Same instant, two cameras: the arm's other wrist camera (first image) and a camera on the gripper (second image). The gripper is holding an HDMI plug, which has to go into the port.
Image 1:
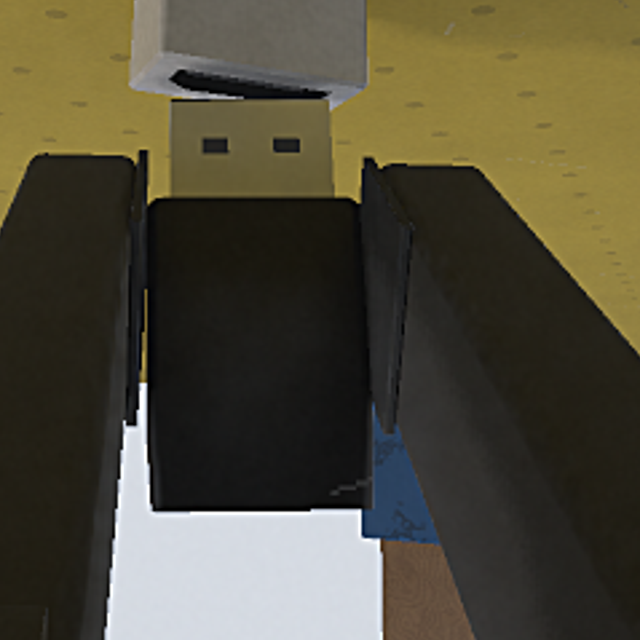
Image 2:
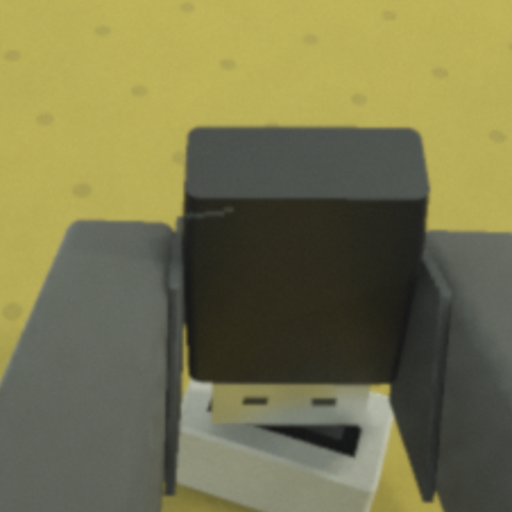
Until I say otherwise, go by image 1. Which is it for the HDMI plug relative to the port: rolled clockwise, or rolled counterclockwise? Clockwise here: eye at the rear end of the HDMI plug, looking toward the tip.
counterclockwise
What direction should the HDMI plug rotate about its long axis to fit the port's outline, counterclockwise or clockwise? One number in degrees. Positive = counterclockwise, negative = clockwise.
-17
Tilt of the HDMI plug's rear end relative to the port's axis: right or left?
right
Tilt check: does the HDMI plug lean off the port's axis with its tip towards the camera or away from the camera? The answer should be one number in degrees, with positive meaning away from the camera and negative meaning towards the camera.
-1
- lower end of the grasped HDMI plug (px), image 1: [247, 105]
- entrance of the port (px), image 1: [246, 89]
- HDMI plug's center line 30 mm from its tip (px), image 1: [258, 463]
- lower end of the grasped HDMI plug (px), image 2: [287, 403]
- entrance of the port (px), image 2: [286, 411]
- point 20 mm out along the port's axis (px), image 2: [309, 288]
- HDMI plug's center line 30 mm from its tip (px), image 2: [303, 191]
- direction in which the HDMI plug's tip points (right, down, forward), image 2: [0.01, 0.70, 0.71]
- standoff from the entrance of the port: 1.6 mm
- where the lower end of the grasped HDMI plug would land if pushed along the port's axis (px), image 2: [285, 412]
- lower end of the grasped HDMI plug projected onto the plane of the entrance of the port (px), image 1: [247, 89]
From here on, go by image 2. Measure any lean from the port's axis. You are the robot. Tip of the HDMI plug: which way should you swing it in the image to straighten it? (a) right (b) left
b
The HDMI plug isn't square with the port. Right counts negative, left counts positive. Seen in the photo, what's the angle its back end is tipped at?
3°
